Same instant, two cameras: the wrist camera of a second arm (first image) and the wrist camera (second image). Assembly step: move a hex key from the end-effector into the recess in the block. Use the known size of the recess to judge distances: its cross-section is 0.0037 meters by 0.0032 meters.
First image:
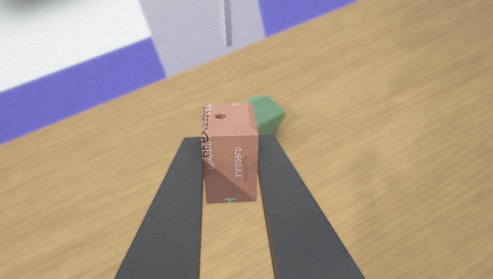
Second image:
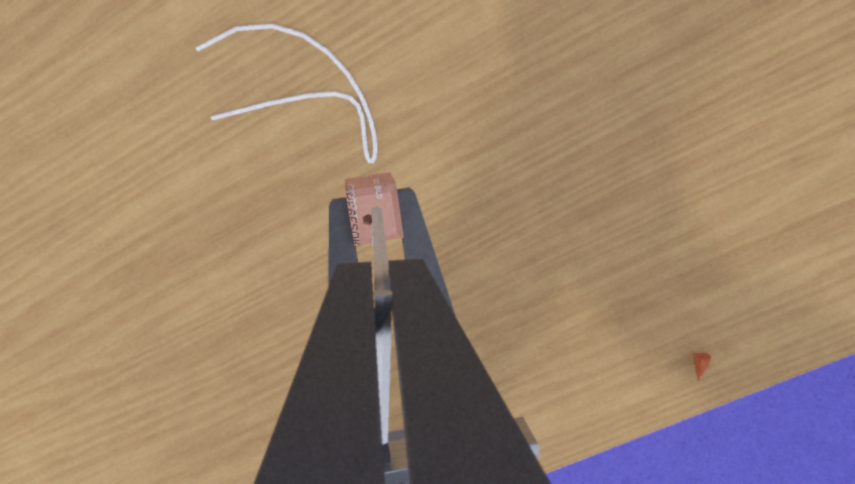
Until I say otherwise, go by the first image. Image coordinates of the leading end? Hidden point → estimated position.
(227, 45)
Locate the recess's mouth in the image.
(220, 115)
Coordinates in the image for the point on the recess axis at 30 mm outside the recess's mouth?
(216, 18)
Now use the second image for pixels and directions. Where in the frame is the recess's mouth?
(368, 219)
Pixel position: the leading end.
(376, 211)
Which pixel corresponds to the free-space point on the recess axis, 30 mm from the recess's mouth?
(372, 241)
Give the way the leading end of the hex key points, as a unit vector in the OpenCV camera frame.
[-0.09, -0.25, 0.96]
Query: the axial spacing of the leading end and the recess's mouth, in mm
20.3
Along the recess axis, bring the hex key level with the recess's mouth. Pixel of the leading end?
(373, 199)
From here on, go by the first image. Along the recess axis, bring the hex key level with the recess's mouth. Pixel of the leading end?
(229, 105)
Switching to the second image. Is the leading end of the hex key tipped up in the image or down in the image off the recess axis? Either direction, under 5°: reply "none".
none
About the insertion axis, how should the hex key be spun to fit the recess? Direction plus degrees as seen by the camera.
CCW 10°
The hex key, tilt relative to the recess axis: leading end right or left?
right
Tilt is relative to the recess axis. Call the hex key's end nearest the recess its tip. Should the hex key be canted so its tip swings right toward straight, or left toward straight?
Left
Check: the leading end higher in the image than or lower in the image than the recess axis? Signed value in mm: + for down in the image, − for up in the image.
-6.9
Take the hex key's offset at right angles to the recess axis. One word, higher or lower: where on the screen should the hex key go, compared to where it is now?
lower
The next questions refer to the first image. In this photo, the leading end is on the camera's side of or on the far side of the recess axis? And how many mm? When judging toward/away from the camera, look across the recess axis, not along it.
6.6 mm to the far side
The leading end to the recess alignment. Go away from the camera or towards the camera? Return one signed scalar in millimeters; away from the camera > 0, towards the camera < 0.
-6.6
